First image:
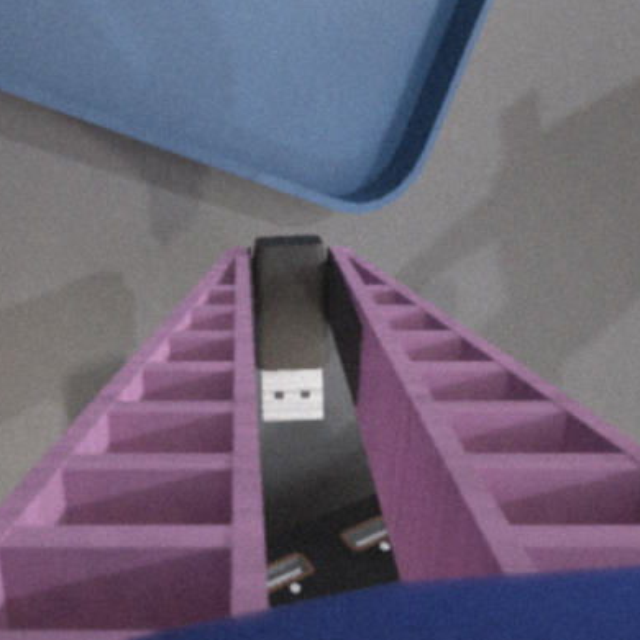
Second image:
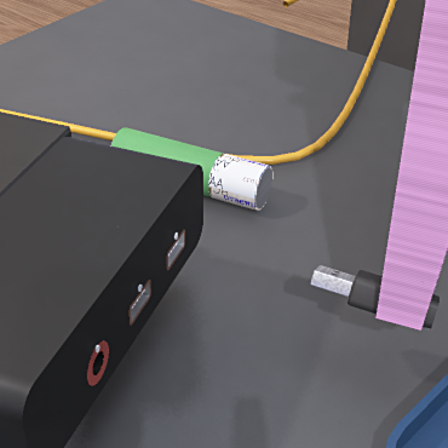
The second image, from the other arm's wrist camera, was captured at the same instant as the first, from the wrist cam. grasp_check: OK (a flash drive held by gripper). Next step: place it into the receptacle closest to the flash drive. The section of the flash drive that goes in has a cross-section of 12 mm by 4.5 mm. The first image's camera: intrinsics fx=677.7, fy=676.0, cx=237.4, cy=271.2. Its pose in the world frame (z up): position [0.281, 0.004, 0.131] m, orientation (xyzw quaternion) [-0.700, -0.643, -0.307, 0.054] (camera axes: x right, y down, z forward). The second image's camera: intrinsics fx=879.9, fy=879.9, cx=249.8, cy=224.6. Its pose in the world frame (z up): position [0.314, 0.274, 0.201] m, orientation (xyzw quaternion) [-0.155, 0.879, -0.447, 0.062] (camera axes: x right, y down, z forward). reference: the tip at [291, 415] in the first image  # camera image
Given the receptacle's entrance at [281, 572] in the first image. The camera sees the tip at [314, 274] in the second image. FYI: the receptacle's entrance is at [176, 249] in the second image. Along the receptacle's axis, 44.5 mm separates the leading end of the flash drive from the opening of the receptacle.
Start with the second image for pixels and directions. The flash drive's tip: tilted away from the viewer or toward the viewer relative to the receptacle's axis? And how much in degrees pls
Toward, 4°
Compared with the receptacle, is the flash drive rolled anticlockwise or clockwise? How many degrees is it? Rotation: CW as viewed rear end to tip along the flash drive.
Clockwise, 30°
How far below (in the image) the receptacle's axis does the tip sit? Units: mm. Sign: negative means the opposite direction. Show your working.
Tip at [314, 274], receptacle at [176, 249]
Gap along the axis ≈ 44.5 mm
Pushed straight in, it lands at [177, 241]
Its miss has a component of 8.3 px toward the top of the picture
Scale that way ≈ 3.21 px/mm
Offset = 8.3 / 3.21 = 2.6 mm
Answer: -2.6
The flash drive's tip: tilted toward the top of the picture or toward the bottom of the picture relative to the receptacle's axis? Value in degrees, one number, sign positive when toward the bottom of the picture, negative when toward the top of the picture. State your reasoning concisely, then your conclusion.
Tip at [314, 274]
30 mm back along its center line: [412, 305]
If it were straight, that would be at [414, 298]
The difference has a component of 7.0 px toward the bottom of the picture
At about 3.43 px/mm, that's 7.0 / 3.43 = 2.0 mm
Its rear end leans asin(2.0 / 30) = 4° that way, so its tip points toward the top of the picture
Answer: -4
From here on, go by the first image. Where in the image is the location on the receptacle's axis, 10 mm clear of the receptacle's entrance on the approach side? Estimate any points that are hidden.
[283, 538]
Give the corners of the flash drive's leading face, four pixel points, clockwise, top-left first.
[262, 410], [319, 408], [322, 419], [262, 421]
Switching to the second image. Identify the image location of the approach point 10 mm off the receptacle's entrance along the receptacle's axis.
[205, 257]
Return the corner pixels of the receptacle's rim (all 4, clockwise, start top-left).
[183, 232], [183, 244], [168, 267], [167, 255]
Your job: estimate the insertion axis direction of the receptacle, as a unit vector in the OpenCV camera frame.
[-0.94, -0.22, 0.25]
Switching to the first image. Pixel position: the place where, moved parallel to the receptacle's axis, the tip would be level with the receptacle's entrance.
[283, 581]
